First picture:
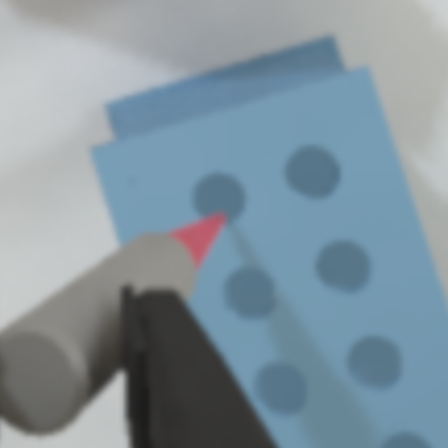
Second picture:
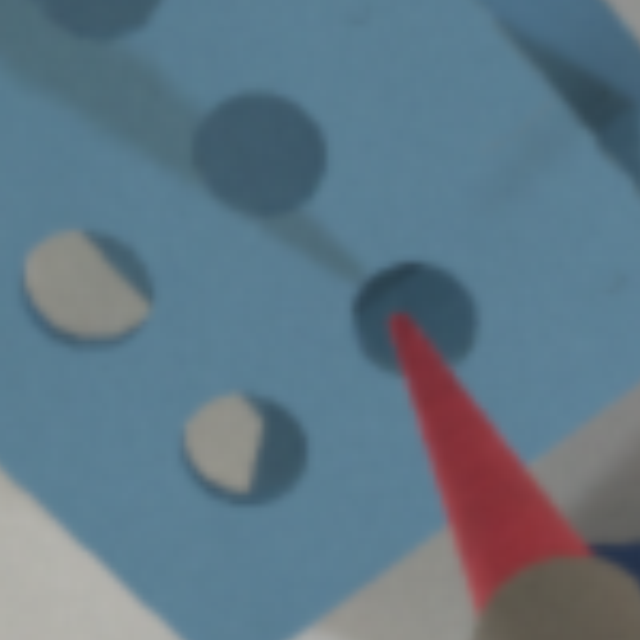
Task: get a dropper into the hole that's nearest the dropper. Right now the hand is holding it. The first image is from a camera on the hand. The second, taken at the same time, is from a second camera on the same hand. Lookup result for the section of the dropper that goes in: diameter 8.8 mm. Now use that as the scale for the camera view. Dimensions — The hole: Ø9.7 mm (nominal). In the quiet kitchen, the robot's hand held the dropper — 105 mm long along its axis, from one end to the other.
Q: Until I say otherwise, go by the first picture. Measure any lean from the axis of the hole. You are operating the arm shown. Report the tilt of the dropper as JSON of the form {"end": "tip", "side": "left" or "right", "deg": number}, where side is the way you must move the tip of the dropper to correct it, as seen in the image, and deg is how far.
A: {"end": "tip", "side": "left", "deg": 12}
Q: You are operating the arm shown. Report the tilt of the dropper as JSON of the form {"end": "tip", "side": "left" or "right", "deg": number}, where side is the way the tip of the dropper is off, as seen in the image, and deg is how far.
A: {"end": "tip", "side": "right", "deg": 12}
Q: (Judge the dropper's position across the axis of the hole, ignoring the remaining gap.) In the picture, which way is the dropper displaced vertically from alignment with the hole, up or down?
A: Down
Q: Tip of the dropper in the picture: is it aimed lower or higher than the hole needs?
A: lower
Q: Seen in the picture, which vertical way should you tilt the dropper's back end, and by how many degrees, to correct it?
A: Down, 5°
